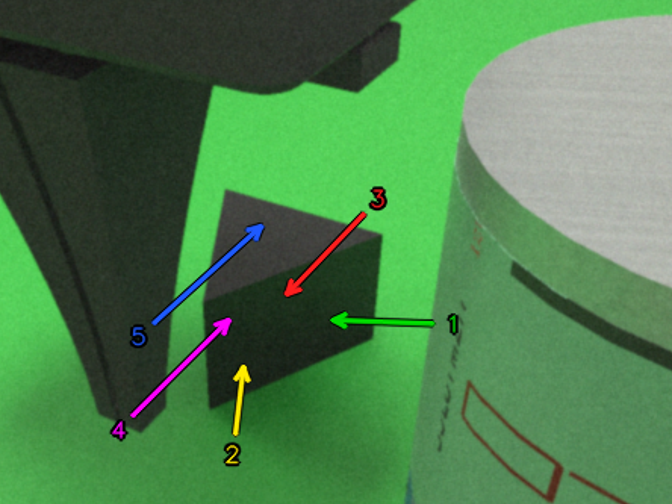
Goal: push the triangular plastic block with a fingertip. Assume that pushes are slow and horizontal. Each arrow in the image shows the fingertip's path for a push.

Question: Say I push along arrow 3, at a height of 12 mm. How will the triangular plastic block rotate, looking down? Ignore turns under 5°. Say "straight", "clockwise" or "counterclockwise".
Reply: straight
